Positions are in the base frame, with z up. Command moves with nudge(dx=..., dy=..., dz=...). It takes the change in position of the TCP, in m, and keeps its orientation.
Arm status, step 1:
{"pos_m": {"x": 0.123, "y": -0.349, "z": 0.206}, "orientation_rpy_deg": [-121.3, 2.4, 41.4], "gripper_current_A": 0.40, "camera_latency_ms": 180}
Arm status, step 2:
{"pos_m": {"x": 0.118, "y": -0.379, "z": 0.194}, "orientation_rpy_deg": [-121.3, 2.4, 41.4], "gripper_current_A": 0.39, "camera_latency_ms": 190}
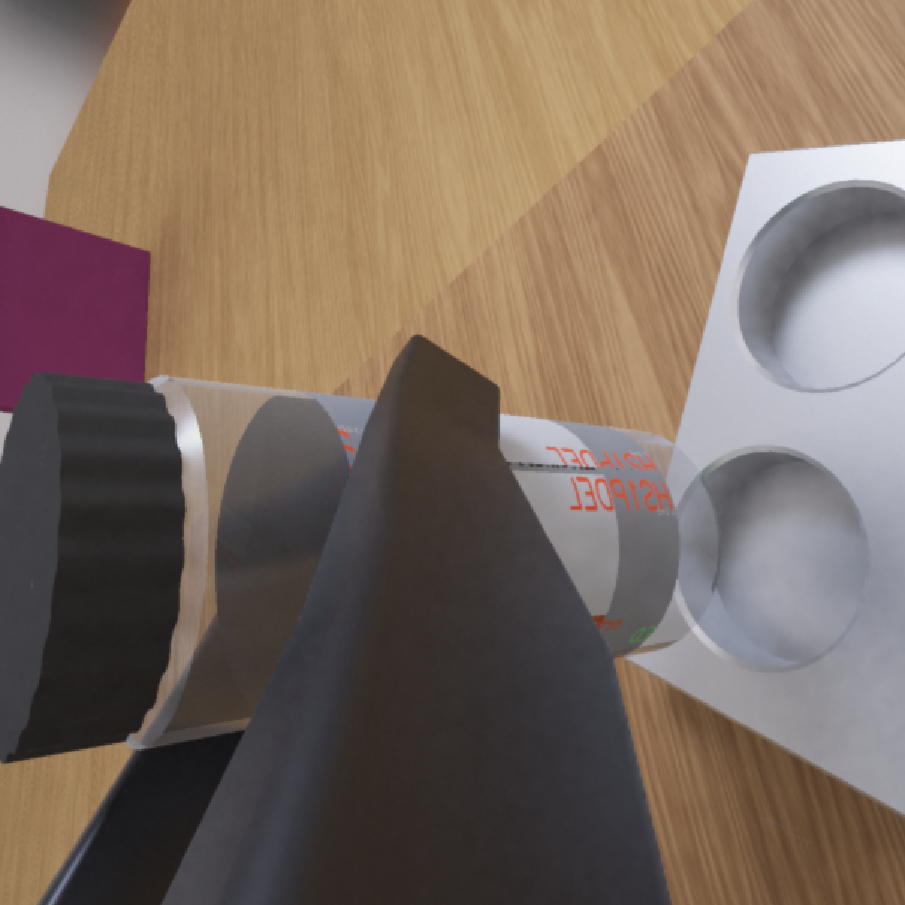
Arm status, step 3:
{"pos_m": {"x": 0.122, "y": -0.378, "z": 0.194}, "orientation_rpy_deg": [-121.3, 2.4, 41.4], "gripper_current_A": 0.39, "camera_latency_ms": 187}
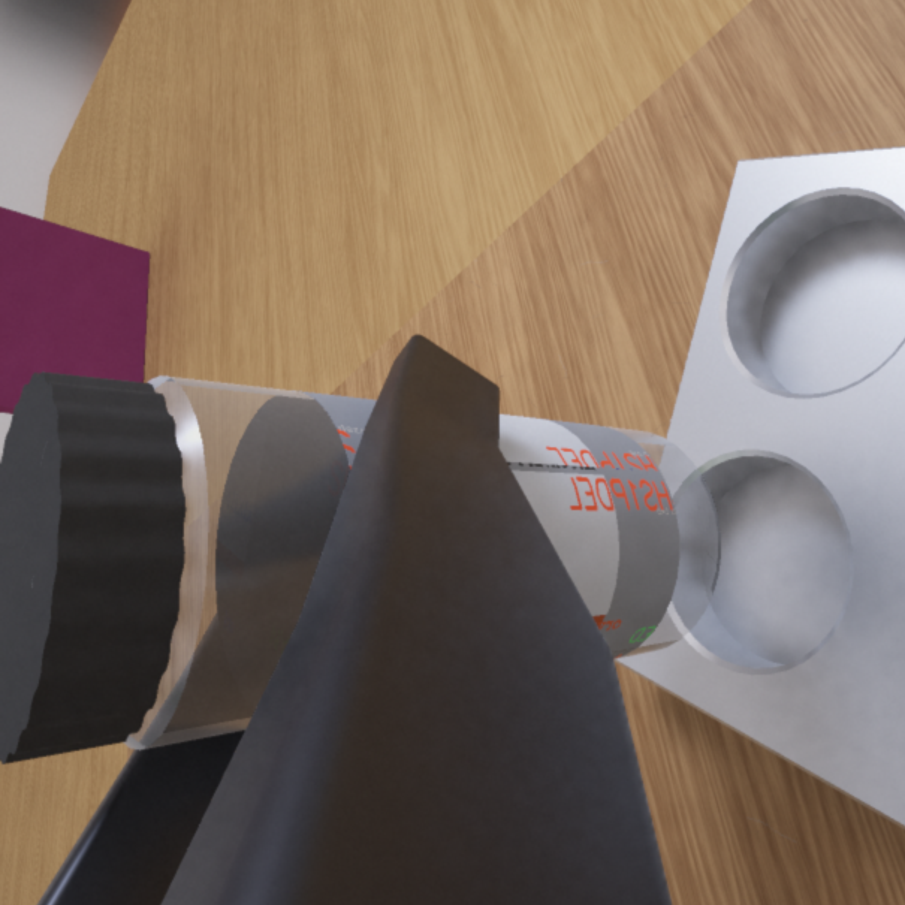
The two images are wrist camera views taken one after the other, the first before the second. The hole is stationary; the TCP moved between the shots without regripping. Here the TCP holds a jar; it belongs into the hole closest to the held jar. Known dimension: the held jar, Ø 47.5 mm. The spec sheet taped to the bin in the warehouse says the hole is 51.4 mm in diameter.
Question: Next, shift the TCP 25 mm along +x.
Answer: nudge(dx=0.025, dy=0.000, dz=0.000)

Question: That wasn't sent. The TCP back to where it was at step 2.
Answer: nudge(dx=-0.004, dy=-0.001, dz=0.000)
